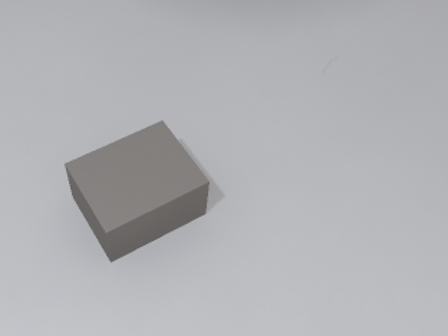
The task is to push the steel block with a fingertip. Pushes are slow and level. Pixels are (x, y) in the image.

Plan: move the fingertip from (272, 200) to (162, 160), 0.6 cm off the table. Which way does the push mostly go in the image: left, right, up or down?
left

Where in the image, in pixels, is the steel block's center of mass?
(137, 189)

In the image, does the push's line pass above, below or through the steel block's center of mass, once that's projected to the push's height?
Above it

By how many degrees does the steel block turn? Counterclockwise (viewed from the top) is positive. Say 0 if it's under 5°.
22
